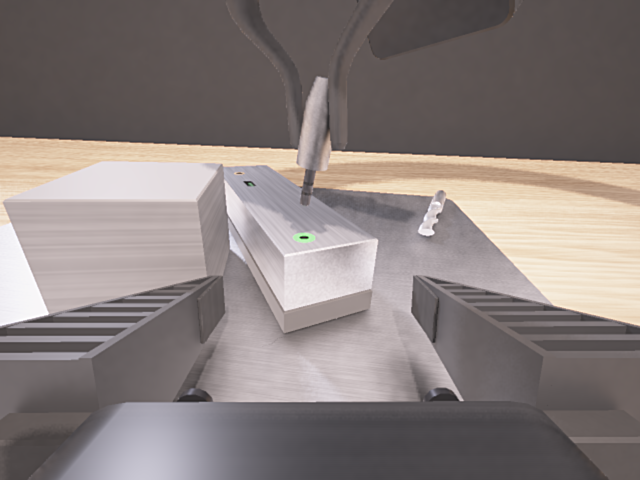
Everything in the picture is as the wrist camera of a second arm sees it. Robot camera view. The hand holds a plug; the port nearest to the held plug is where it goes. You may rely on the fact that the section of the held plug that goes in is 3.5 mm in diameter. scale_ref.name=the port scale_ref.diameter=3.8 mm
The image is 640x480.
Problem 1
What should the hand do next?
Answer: Tilt the plug's tail end 8 degrees left and 6 degrees to the far side, pivoting on its tip. Move the plug 1.8 mm to the far side. Then push it straight in.
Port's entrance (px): (304, 237)
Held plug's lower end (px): (304, 204)
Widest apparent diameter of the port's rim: 10 px
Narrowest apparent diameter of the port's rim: 4 px
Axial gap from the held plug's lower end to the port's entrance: 13.1 mm
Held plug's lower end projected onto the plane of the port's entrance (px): (303, 239)
